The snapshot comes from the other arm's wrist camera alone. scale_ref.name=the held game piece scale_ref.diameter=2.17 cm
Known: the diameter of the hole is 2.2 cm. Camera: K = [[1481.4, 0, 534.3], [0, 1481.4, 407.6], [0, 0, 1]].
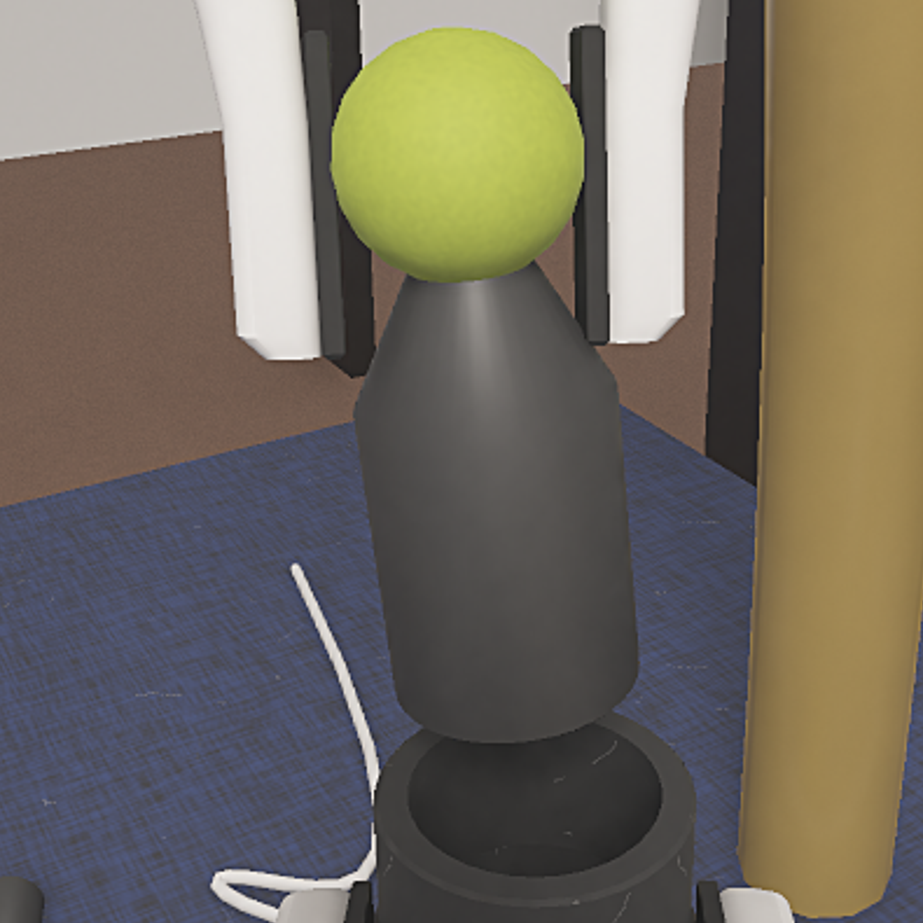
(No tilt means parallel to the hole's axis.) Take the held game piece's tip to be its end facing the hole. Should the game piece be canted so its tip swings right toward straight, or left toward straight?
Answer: Left
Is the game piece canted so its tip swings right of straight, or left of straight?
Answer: Right
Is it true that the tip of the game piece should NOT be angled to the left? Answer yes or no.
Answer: no
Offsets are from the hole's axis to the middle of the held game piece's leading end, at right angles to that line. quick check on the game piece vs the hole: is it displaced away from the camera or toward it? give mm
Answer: away from the camera, 6.7 mm
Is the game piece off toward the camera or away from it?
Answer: away
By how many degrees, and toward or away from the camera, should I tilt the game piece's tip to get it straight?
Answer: 2 degrees, away from the camera.
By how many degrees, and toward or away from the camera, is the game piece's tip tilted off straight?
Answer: 2 degrees, toward the camera.
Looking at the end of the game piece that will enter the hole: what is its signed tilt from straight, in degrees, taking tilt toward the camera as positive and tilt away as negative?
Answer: 2°
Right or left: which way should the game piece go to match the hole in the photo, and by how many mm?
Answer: Right, 1.5 mm
